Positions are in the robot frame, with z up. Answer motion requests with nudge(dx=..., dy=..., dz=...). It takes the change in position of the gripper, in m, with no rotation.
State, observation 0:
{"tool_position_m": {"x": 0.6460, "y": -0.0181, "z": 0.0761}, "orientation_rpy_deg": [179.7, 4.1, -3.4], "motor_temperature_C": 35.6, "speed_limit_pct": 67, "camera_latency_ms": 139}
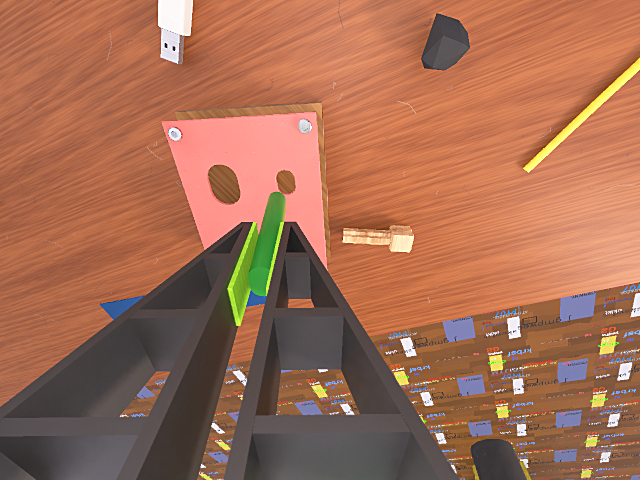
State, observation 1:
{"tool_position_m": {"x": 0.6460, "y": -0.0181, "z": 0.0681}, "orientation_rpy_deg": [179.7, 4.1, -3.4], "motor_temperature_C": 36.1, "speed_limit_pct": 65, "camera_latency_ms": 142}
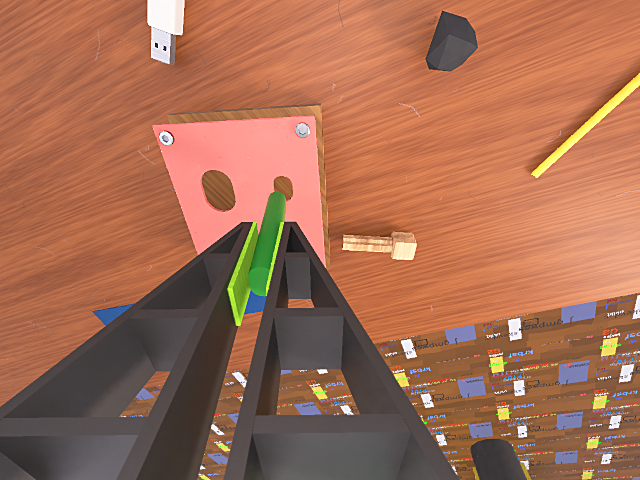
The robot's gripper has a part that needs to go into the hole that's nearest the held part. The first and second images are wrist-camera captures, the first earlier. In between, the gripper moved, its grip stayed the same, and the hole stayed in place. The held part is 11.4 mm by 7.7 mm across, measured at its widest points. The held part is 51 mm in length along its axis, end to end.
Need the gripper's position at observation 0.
{"x": 0.6460, "y": -0.0181, "z": 0.0761}
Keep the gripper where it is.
nudge(dx=0.0000, dy=0.0000, dz=0.0000)
